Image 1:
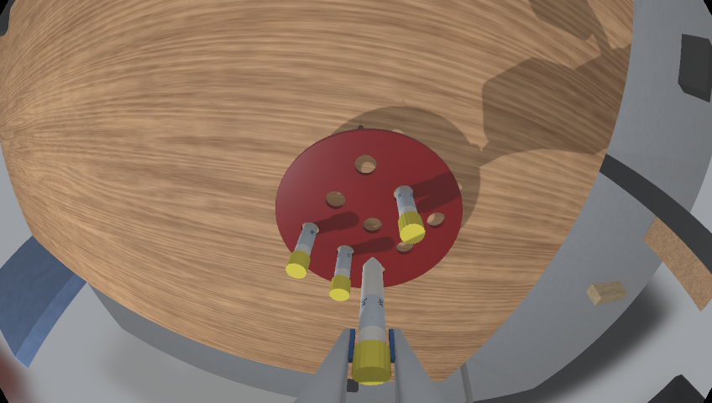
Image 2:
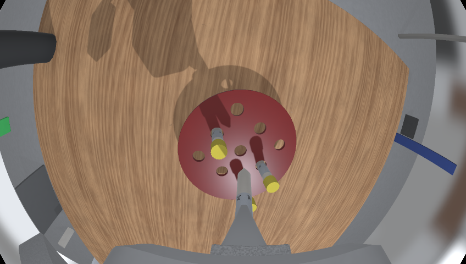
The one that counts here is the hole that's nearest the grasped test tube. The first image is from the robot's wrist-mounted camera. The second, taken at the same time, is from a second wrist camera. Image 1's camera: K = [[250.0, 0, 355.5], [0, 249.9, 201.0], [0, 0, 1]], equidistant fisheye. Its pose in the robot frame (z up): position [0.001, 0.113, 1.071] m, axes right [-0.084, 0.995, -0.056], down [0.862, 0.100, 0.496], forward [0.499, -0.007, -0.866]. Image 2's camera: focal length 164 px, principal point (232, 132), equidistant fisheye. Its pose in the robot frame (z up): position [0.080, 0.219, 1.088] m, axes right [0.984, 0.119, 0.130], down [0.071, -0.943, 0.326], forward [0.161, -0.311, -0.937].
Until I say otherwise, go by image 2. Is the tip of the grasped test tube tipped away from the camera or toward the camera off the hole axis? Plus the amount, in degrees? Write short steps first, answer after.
Tip at (244, 169)
50 mm back along its center line: (244, 200)
If it were straight, that would be at (255, 200)
The difference has a component of 2.7 px toward the camera
At about 0.82 px/mm, that's 2.7 / 0.82 = 3.3 mm
Its tail end leans asin(3.3 / 50) = 4° that way, so its tip points away from the camera
Answer: Away, 4 degrees
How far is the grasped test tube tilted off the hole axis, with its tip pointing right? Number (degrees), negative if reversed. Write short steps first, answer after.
Tip at (244, 169)
50 mm back along its center line: (244, 200)
If it were straight, that would be at (255, 200)
The difference has a component of 10.5 px left
At about 1.19 px/mm, that's 10.5 / 1.19 = 8.8 mm
Its tail end leans asin(8.8 / 50) = 10° that way, so its tip points right
Answer: 10
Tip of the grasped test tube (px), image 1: (372, 259)
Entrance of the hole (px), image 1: (372, 225)
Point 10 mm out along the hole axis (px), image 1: (372, 232)
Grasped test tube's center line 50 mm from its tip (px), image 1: (372, 306)
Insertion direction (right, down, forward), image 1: [0.06, -0.50, 0.87]
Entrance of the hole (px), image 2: (240, 150)
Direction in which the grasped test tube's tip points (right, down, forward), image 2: [0.06, -0.32, 0.94]
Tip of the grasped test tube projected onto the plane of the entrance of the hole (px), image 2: (237, 150)
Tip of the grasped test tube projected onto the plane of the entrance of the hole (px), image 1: (372, 222)
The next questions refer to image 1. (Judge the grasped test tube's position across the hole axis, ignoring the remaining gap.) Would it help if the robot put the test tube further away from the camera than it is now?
Yes
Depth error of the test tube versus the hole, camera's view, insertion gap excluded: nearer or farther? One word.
nearer
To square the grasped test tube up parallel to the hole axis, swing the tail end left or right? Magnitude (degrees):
0 degrees
